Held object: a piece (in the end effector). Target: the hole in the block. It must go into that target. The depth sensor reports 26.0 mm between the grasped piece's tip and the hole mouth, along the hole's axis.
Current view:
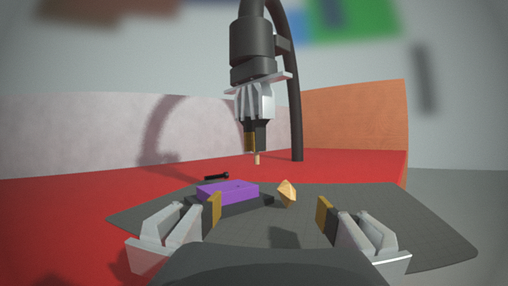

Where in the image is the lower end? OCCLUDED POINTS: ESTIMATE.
[256, 164]
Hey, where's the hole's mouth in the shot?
[236, 186]
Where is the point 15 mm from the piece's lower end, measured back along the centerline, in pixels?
[256, 153]
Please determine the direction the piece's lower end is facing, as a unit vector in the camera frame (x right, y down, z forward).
[0.03, 1.00, 0.05]
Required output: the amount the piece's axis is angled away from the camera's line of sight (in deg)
81°
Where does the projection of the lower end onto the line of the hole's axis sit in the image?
[235, 167]
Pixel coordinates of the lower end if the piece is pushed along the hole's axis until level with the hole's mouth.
[257, 181]
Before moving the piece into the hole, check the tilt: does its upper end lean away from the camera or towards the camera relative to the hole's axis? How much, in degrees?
Hard to tell from this view: somewhere between 9° towards and 34° away. I'd look again from closer, or from another side.
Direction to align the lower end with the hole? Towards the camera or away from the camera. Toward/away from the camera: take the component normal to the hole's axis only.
towards
